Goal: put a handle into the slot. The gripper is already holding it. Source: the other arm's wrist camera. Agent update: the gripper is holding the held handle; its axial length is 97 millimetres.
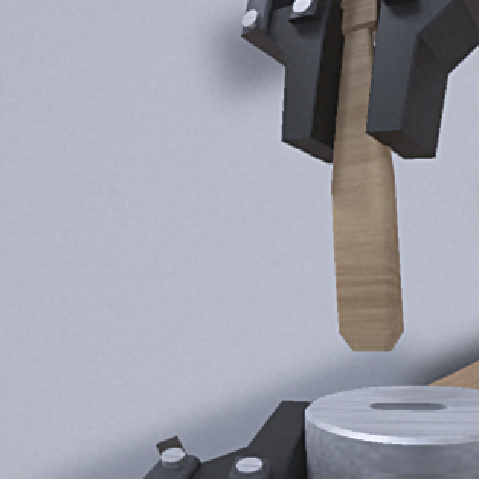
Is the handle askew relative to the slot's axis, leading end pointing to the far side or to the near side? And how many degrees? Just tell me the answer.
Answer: 0°
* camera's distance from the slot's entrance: 10.6 cm
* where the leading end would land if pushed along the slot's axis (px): (372, 405)
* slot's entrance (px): (408, 406)
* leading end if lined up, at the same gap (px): (408, 351)
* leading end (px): (372, 350)
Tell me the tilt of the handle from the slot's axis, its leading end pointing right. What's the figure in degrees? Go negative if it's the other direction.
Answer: 4
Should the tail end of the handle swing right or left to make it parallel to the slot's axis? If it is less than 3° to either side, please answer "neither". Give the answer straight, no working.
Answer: right
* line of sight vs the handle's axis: 83°
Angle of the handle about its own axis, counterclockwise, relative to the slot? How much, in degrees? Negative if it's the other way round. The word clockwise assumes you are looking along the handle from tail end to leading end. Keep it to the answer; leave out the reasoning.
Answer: -21
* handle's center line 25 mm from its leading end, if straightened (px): (374, 230)
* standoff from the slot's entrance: 11.7 mm
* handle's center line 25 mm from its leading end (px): (364, 230)
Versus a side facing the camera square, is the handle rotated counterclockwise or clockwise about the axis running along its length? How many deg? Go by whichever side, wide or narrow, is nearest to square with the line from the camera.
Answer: 27° clockwise
